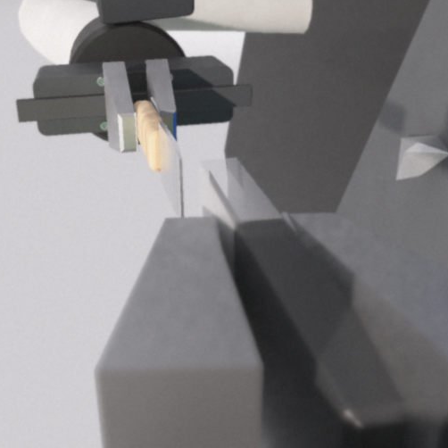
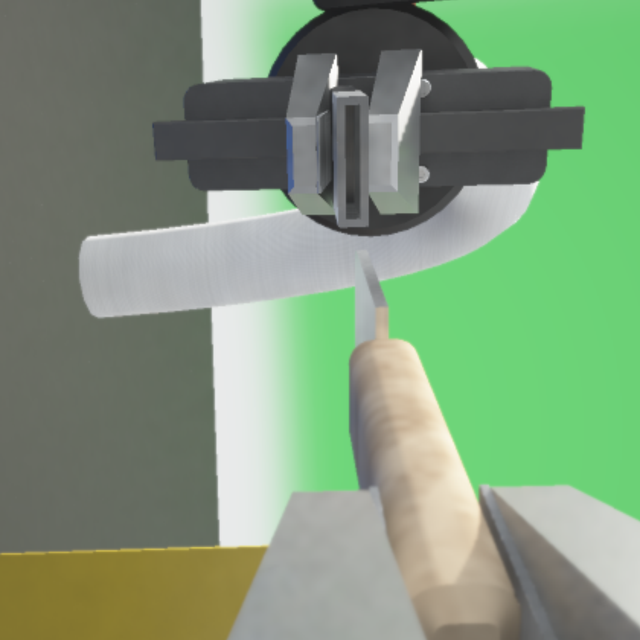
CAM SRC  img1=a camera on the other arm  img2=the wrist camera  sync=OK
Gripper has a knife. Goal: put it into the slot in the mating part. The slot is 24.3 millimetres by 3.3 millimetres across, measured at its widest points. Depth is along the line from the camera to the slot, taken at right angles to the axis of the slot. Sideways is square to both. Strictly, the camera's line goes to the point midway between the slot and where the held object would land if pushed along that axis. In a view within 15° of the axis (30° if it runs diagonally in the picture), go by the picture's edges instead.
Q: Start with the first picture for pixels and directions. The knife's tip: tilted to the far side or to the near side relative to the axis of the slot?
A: near side
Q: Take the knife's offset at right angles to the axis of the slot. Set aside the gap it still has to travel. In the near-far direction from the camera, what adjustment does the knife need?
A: Move it nearer the camera.
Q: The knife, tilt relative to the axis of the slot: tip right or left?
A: right
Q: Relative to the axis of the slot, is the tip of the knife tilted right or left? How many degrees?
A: 1.8 degrees right
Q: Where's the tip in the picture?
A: [181, 189]
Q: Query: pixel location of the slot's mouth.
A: [218, 231]
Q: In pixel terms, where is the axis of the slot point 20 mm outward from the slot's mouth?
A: [197, 189]
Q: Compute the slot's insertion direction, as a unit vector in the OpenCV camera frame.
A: [0.14, 0.37, -0.92]
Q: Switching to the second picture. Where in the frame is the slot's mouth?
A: [353, 163]
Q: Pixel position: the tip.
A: [357, 305]
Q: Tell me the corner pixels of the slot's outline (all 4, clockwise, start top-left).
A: [345, 105], [360, 104], [360, 218], [346, 219]
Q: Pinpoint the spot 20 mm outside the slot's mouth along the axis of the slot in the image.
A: [358, 174]
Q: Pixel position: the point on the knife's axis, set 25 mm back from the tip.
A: [371, 356]
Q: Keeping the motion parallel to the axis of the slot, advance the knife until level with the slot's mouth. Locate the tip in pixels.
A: [341, 239]
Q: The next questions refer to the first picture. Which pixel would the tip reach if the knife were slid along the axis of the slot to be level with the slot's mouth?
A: [232, 305]
